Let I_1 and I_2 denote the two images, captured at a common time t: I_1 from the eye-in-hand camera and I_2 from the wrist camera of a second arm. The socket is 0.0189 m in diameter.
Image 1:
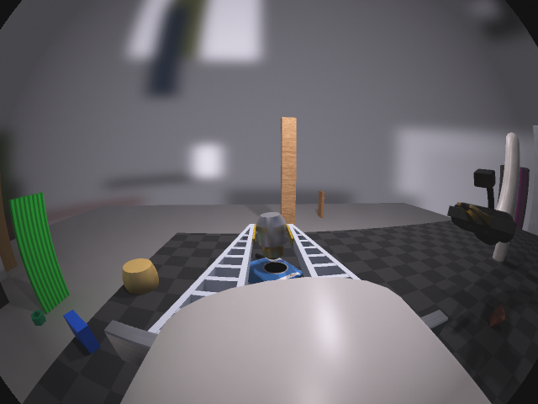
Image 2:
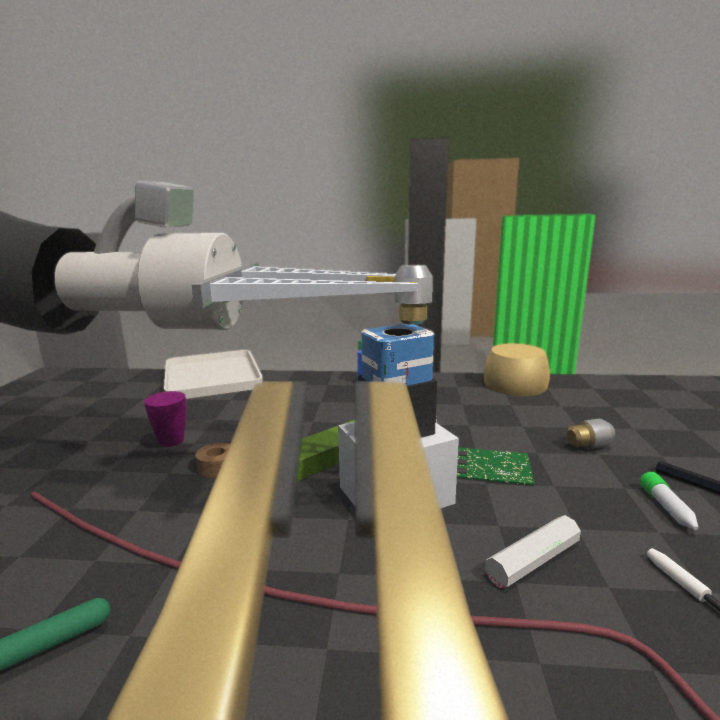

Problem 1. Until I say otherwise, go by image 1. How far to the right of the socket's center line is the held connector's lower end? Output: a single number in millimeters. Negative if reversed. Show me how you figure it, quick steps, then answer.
Tip at (273, 256), socket at (275, 267)
Gap along the axis ≈ 6.1 mm
Pushed straight in, it lands at (273, 262)
Its miss has a component of 2.1 px left
Scale that way ≈ 1.18 px/mm
Offset = 2.1 / 1.18 = 1.8 mm
=> -1.8

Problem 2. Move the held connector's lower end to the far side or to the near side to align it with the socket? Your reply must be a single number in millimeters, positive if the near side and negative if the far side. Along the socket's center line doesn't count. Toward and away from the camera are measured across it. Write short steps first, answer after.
Image 1: tip at (273, 256), socket at (275, 267)
Image 2: tip at (412, 322), socket at (398, 332)
Let g be the gap along the axis, d the offset away from image 1's camera, and s the offset to the right in image 1
s ≈ -1.8 mm
In image 1 it looks 9.9 mm out along the axis: 0.87 g + 0.49 d = 9.9
In image 2 it looks 9.5 mm across the axis (right is positive): 0.99 d - 0.11 s = 9.5
Solving: g = 6.1 mm, d = 9.4 mm
=> +9.4

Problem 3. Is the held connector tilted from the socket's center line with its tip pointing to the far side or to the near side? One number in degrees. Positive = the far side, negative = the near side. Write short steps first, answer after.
If it were straight, the held connector would be seen about 64° from end-on
It's seen about 63° from end-on
Its tail end leans 64 - 63 = 1° to the near side, so its tip points to the far side
=> +1
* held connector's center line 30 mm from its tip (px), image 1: (270, 223)
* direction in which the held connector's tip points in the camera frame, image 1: [0.09, 0.98, 0.19]
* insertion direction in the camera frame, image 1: [0.00, 0.98, 0.18]
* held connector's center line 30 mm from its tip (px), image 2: (413, 276)
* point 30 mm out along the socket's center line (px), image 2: (398, 287)
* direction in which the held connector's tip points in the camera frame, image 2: [0.02, 0.98, 0.22]
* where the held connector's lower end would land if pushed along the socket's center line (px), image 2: (412, 331)
